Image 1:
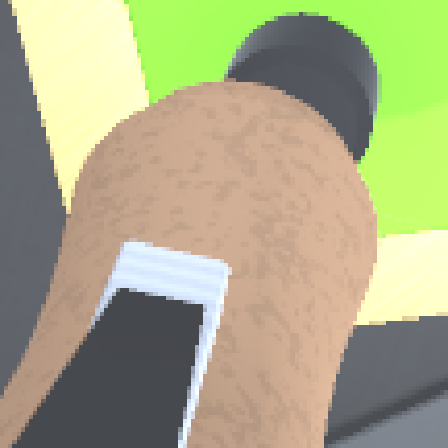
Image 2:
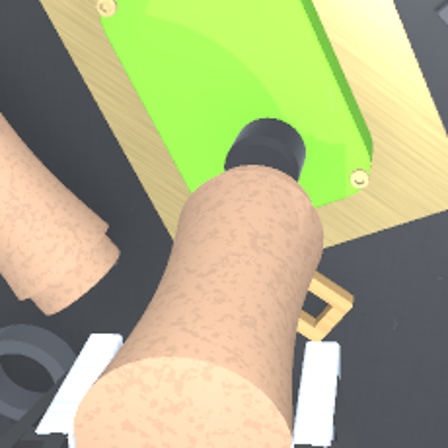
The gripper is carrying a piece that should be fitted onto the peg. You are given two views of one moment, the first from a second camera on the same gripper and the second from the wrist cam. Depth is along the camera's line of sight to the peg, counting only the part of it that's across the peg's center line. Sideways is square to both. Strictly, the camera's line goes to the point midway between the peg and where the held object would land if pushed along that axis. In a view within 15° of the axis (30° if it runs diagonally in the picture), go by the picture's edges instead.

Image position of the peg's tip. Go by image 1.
[290, 126]
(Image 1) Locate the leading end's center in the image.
[235, 194]
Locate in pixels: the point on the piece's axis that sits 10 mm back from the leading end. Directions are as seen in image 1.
[223, 233]
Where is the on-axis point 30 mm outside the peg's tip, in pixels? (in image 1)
[259, 220]
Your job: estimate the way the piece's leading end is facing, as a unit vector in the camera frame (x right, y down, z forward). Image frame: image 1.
[0.07, -0.35, 0.93]
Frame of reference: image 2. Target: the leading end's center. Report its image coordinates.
[256, 219]
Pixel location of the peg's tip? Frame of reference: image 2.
[260, 173]
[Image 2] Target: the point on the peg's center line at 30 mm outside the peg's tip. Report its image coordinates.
[238, 223]
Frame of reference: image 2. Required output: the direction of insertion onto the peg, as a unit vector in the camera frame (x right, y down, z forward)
[0.12, -0.37, 0.92]
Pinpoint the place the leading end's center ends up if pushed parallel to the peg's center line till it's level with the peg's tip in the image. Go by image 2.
[269, 186]
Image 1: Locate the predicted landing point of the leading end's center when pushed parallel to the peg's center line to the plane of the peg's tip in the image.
[257, 135]
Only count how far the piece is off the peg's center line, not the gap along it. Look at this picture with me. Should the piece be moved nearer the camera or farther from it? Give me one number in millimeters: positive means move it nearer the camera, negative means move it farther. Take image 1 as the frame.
+3 mm
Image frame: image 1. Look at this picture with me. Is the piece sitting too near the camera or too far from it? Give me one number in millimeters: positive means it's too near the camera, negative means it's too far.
-3 mm
